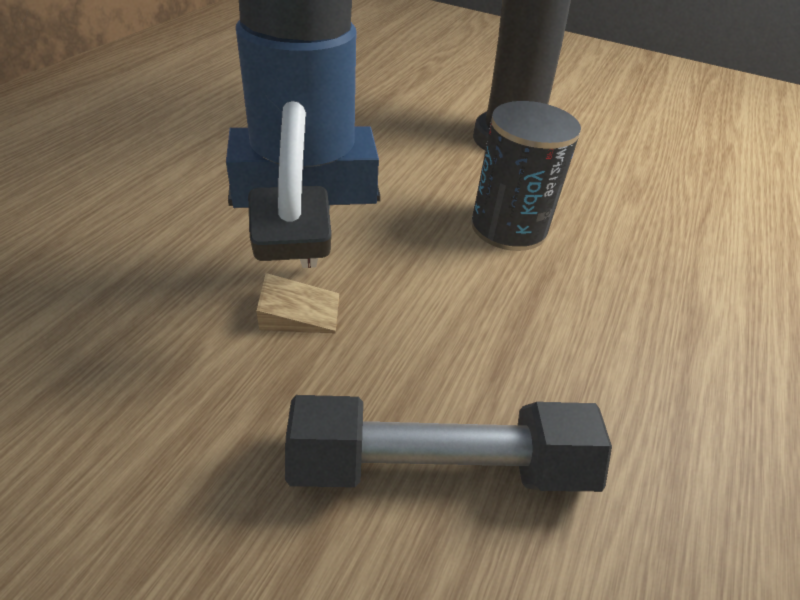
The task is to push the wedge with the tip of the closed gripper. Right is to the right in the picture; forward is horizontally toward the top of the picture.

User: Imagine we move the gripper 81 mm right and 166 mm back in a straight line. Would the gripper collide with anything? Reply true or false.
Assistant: true
